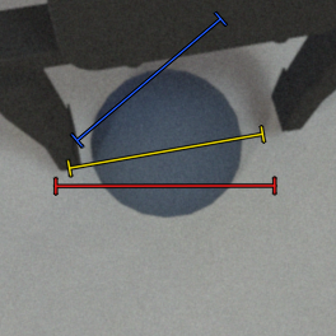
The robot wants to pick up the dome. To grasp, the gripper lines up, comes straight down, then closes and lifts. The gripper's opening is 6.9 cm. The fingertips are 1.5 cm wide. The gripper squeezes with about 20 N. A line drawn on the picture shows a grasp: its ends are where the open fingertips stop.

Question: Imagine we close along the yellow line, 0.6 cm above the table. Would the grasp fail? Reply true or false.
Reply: false
